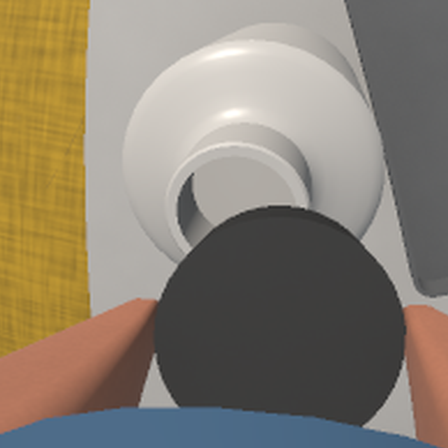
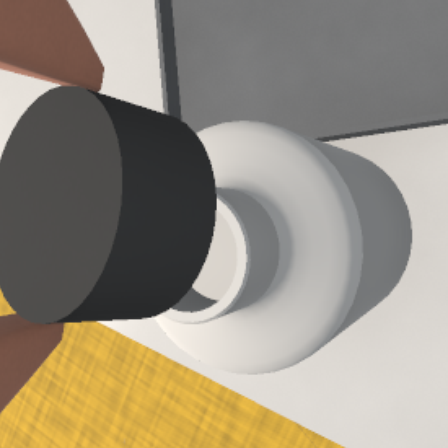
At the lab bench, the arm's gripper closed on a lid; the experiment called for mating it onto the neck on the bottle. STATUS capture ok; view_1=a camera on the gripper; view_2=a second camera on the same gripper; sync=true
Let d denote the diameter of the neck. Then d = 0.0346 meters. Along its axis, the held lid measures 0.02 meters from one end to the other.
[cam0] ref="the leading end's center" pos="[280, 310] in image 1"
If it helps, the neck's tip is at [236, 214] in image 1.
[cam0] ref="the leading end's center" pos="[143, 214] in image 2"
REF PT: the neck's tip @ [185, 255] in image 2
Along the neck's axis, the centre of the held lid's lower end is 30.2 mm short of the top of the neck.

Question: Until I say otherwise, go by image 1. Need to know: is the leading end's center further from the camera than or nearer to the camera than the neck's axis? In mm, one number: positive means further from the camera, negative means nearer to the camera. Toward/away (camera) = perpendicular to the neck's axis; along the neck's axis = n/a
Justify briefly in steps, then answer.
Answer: Image 1: leading end at [280, 310], neck at [236, 214]
Image 2: leading end at [143, 214], neck at [185, 255]
Let g be the gap along the axis, d the offset away from image 1's camera, and s the offset to the right in image 1
s ≈ 13.1 mm
In image 1 it looks 14.2 mm out along the axis: 0.41 g + 0.91 d - 0.11 s = 14.2
In image 2 it looks 7.0 mm out along the axis: 0.52 g - 0.72 d - 0.46 s = 7.0
Solving: g = 30.1 mm, d = 3.6 mm
Final answer: 3.6
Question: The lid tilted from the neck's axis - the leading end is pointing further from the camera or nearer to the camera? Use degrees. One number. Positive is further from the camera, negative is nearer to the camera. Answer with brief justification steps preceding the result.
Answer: Leading end at [280, 310]
10 mm back along its center line: [279, 326]
If it were straight, that would be at [276, 341]
The difference has a component of 14.0 px nearer to the camera
At about 4.77 px/mm, that's 14.0 / 4.77 = 2.9 mm
Its rear end leans asin(2.9 / 10) = 17° that way, so its leading end points further from the camera
Final answer: 17
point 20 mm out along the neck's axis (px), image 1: [223, 253]
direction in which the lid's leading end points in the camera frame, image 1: [-0.05, -0.24, 0.97]
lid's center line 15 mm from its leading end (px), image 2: [73, 205]
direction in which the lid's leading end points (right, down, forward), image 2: [0.61, 0.12, 0.78]
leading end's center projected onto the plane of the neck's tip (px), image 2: [217, 212]
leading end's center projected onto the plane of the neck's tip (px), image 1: [287, 241]
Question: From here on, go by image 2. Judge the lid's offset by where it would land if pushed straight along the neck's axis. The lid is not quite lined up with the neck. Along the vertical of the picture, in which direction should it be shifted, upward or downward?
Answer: Downward
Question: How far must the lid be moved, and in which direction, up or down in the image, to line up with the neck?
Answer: 9.6 mm down
